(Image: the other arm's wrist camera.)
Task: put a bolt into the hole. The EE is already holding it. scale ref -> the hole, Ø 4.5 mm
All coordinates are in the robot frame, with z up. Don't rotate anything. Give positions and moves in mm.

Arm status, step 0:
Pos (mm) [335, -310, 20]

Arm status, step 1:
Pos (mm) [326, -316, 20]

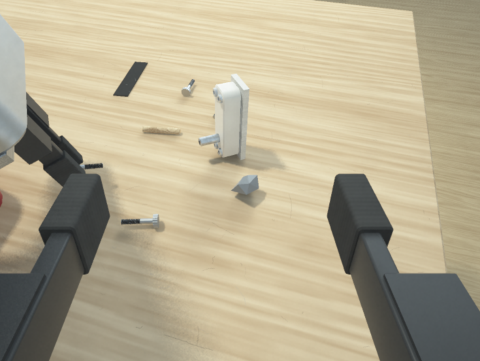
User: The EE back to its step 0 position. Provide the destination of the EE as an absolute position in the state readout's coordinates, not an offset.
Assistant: [335, -310, 20]
